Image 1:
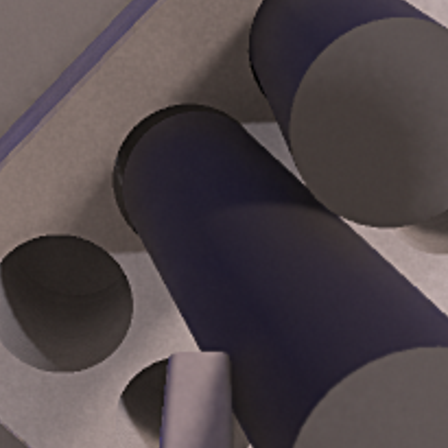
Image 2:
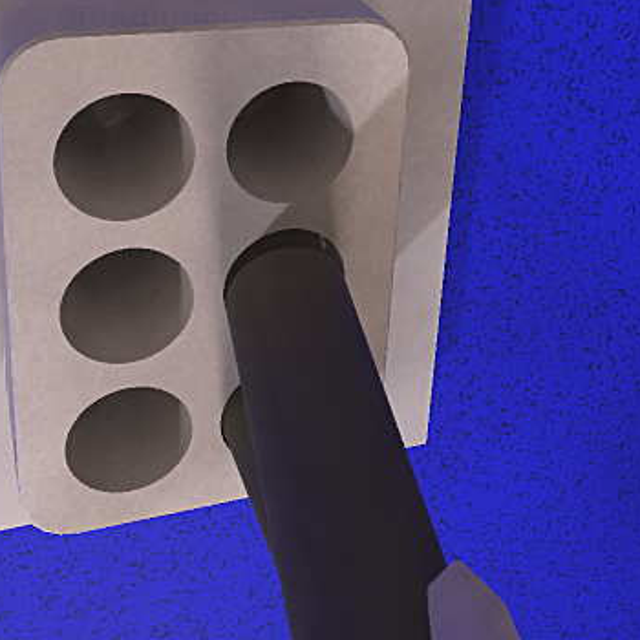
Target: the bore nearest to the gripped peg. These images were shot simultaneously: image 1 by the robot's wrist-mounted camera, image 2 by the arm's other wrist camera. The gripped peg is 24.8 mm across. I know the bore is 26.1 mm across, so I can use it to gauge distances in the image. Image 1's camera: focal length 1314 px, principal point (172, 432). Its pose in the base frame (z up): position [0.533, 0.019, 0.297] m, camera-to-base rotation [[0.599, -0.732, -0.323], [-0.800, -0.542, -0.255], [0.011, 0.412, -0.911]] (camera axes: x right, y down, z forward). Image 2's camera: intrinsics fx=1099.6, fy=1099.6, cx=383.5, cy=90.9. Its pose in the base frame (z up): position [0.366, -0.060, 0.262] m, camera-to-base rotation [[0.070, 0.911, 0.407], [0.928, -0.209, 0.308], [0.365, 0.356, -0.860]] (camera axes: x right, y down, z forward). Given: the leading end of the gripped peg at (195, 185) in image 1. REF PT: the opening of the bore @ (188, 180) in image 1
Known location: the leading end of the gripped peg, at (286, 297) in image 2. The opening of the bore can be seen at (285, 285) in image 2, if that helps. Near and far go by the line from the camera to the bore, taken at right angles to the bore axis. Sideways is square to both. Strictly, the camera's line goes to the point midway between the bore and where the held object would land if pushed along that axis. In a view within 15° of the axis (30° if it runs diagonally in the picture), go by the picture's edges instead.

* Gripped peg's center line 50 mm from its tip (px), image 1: (263, 274)
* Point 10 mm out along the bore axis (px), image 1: (189, 195)
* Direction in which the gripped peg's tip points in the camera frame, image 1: [-0.17, -0.41, 0.90]
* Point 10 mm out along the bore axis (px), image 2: (299, 310)
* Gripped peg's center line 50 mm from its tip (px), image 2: (338, 486)
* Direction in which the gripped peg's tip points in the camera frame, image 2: [-0.25, -0.46, 0.85]
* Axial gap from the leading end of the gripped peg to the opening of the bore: 3.5 mm
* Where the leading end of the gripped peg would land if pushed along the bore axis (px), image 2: (281, 288)
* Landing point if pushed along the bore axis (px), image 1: (194, 180)

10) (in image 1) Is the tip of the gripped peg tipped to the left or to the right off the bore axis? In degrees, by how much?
Left, 9 deg

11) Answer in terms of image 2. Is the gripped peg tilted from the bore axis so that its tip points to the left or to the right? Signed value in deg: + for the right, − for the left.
9

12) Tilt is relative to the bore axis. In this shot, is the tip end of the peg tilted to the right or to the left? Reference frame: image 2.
It's tilted to the right.
